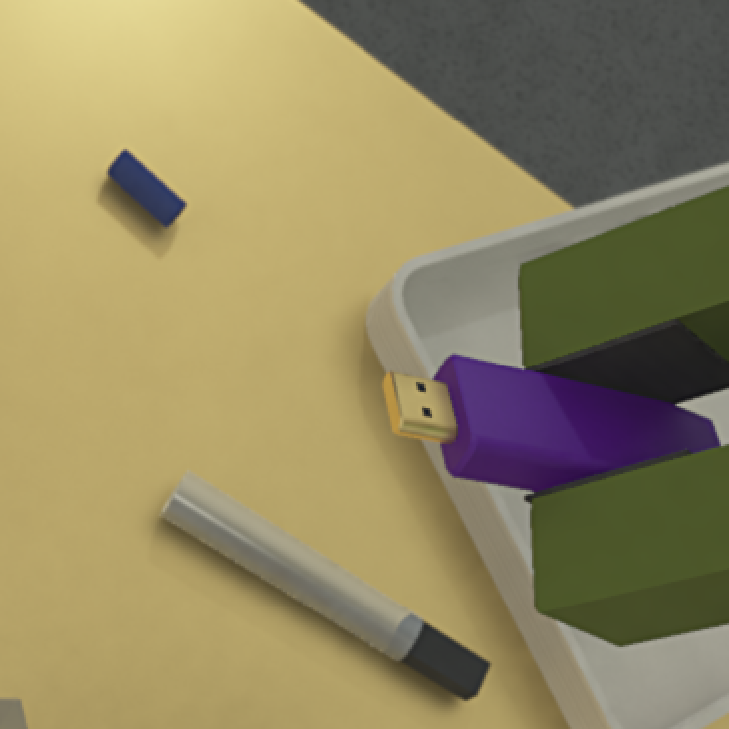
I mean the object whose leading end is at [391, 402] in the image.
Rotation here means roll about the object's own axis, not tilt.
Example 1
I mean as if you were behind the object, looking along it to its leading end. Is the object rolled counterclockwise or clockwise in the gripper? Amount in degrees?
19° clockwise
